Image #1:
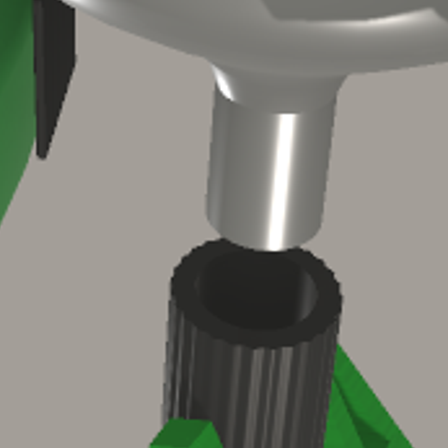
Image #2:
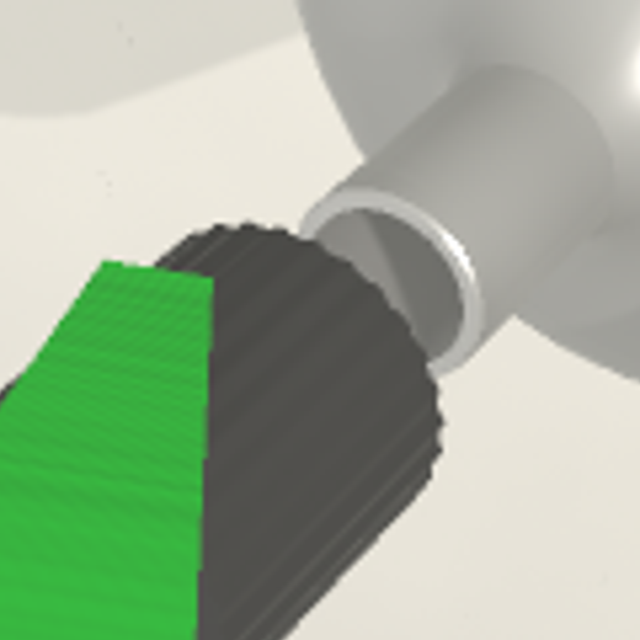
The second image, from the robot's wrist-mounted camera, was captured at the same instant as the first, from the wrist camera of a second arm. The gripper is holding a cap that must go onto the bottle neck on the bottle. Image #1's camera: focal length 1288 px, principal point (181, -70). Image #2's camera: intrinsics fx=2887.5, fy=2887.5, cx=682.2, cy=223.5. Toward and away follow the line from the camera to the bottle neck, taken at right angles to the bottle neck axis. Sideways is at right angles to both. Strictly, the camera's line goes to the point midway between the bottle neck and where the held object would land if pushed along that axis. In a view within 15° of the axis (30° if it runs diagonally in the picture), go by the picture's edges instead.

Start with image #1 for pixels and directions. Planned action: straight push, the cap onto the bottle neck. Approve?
Yes. It's lined up and straight, so push it straight on.
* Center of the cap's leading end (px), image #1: (256, 288)
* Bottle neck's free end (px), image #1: (263, 215)
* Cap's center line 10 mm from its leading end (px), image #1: (249, 362)
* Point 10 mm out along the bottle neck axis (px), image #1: (255, 293)
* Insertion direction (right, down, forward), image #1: [0.05, -0.91, -0.41]
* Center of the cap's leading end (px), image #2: (292, 375)
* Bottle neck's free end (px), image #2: (385, 287)
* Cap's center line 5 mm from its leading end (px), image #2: (238, 425)
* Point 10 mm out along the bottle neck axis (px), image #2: (285, 382)
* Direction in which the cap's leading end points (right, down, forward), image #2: [0.44, -0.47, 0.77]
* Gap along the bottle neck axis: 9.3 mm
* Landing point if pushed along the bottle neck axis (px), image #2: (385, 287)
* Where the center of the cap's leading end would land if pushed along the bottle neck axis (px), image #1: (263, 215)
